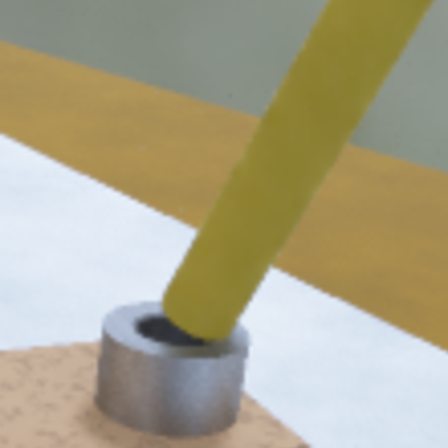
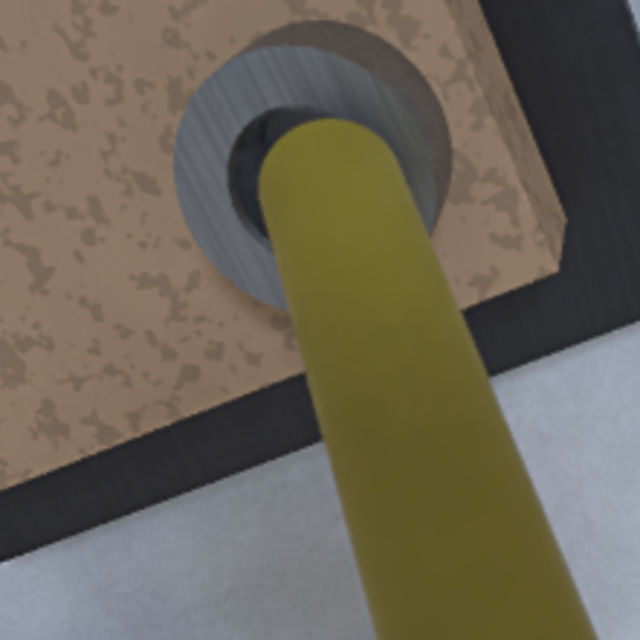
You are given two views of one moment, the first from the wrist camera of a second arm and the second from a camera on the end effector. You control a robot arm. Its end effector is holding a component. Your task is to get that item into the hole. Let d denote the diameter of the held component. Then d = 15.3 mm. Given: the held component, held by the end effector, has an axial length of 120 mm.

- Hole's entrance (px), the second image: [305, 187]
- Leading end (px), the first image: [196, 314]
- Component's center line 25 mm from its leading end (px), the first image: [257, 210]
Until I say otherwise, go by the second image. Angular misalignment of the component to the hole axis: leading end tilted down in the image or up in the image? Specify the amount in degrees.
12° up
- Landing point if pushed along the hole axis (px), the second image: [336, 182]
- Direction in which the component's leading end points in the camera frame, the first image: [-0.37, 0.71, 0.59]
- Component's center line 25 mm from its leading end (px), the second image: [373, 311]
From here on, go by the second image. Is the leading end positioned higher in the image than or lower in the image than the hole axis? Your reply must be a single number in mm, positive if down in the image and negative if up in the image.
-1
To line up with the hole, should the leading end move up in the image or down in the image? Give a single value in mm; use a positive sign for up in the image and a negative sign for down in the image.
-1
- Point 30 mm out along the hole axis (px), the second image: [239, 273]
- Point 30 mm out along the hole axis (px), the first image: [195, 179]
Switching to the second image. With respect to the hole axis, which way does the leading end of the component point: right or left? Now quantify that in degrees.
18° left
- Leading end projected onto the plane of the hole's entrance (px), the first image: [194, 329]
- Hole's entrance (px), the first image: [176, 329]
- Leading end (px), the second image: [331, 189]
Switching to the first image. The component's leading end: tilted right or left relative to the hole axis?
Left
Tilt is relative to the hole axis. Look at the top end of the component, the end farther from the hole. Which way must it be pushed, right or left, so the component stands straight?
Left
